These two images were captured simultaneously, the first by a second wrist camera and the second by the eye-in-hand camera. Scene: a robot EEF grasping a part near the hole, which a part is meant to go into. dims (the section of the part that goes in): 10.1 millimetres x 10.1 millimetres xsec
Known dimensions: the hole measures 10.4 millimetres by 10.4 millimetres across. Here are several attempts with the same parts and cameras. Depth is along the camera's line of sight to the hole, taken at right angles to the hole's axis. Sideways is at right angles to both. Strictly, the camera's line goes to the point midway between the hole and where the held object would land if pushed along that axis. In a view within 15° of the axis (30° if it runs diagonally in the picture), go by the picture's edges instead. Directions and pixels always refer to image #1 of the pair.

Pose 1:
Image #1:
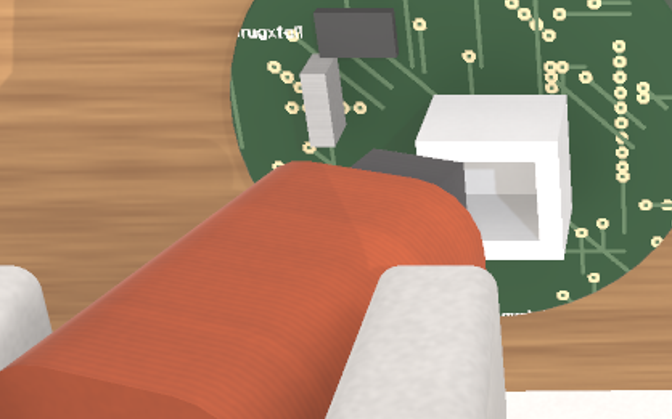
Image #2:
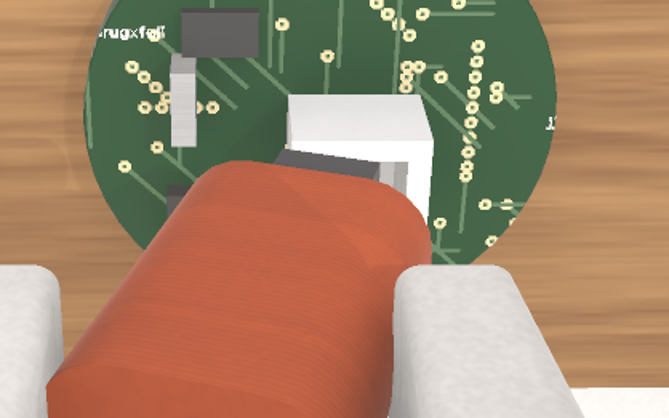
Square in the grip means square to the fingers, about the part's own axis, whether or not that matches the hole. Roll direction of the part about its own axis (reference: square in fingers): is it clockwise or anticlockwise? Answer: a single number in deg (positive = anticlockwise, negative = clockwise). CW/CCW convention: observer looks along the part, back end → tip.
0
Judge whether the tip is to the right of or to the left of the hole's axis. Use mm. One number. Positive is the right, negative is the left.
-6.9
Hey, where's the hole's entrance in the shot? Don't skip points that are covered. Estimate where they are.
(491, 201)

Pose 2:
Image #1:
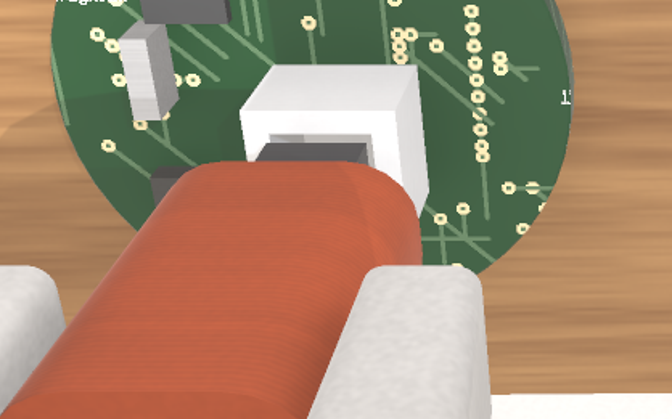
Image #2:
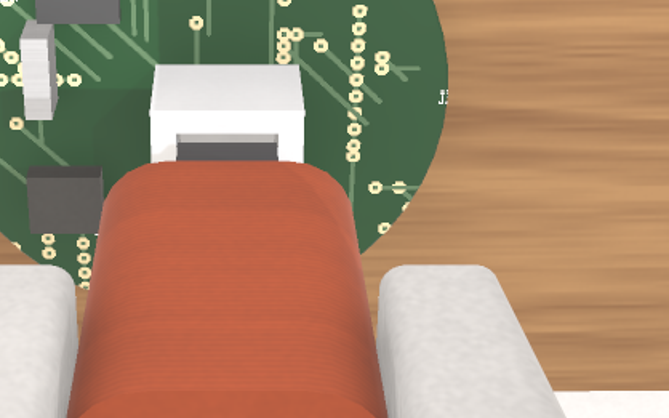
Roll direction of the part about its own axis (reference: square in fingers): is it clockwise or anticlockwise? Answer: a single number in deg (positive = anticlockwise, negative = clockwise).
0
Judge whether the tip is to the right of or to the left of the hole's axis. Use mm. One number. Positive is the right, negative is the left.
0.0
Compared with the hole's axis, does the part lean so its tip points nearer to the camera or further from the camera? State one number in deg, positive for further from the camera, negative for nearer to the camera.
0
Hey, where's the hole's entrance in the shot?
(326, 179)
